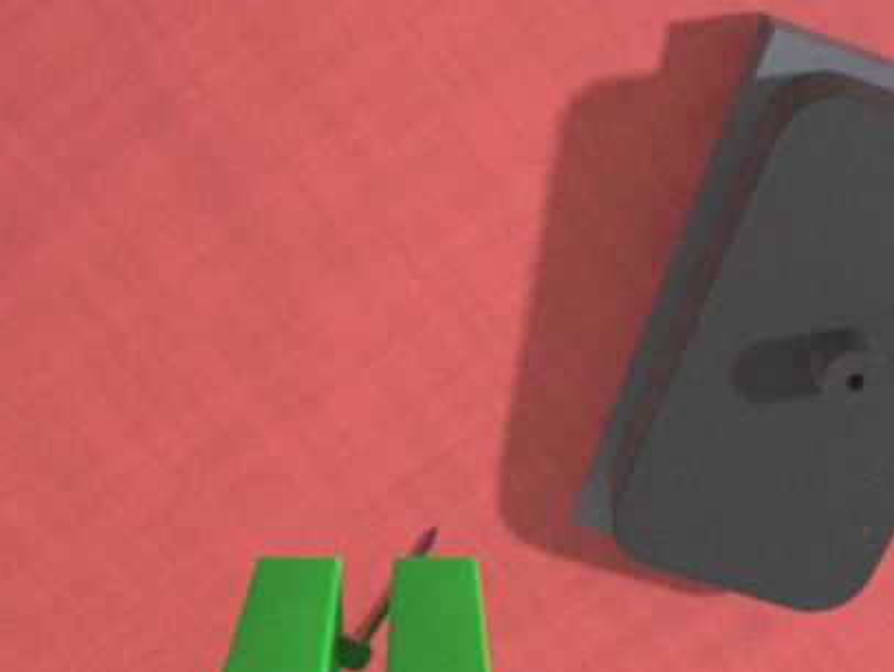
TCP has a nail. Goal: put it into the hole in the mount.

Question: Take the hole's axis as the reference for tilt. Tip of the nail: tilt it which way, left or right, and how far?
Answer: 18° to the left

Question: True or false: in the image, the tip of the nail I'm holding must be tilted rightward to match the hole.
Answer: False

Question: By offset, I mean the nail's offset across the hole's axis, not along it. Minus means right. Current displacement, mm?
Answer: 52 mm

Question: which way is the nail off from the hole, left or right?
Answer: left
